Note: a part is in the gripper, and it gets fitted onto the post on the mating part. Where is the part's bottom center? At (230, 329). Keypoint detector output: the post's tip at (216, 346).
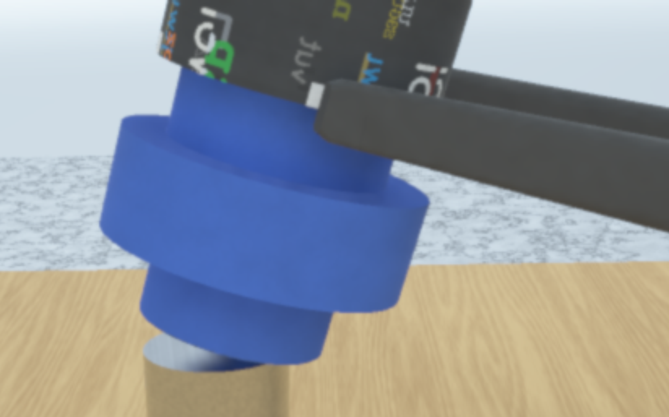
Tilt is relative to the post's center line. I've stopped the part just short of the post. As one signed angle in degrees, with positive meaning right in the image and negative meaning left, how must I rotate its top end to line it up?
-16°
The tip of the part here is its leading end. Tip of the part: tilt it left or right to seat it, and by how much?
Right by 16°
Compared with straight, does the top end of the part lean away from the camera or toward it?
away
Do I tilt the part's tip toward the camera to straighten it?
No.
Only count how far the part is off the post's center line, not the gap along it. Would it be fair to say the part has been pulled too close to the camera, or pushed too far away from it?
pulled
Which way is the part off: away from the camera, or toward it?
toward
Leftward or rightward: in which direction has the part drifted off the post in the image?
Rightward
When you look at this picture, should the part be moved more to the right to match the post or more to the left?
left
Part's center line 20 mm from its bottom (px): (264, 202)
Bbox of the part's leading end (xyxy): [138, 296, 320, 365]
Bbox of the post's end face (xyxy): [143, 323, 289, 372]
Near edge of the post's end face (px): (216, 372)
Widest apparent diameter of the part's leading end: 188 px
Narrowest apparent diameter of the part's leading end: 52 px
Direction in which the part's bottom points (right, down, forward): [-0.23, 0.89, 0.40]
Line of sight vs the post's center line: 71°
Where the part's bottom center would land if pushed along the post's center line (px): (231, 355)
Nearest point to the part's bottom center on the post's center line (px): (215, 321)
